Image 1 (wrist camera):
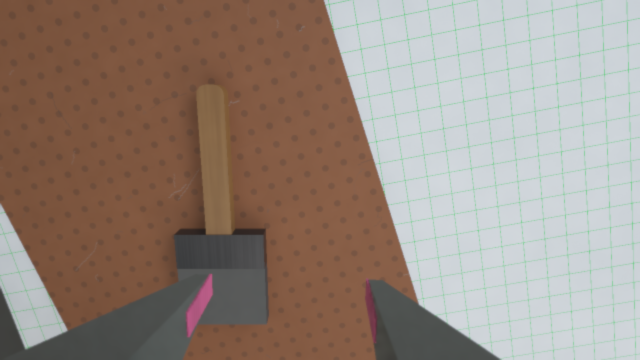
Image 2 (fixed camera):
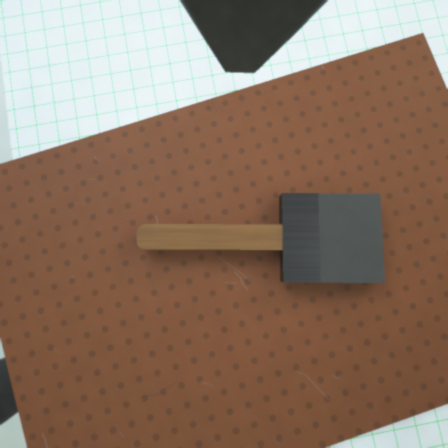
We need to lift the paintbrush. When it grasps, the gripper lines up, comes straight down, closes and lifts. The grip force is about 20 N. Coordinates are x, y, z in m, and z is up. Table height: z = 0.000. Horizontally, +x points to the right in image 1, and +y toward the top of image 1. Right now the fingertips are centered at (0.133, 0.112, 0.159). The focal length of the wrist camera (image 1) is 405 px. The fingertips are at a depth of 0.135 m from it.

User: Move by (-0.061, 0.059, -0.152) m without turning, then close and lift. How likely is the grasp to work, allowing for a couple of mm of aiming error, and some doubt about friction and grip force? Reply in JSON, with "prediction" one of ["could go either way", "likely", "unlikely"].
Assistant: {"prediction": "likely"}

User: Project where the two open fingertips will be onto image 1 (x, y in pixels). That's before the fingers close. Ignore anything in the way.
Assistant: (177, 94) and (253, 96)
